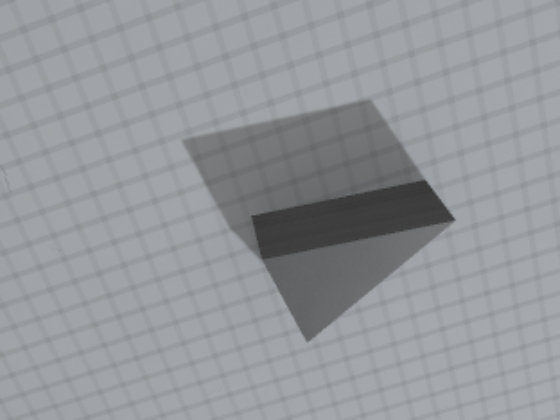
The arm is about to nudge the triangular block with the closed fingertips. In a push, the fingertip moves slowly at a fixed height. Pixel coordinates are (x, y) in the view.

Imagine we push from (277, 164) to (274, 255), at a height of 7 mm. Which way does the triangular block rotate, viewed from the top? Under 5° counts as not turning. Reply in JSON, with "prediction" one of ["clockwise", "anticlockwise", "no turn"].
{"prediction": "anticlockwise"}

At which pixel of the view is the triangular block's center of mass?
(330, 252)

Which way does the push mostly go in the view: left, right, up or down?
down
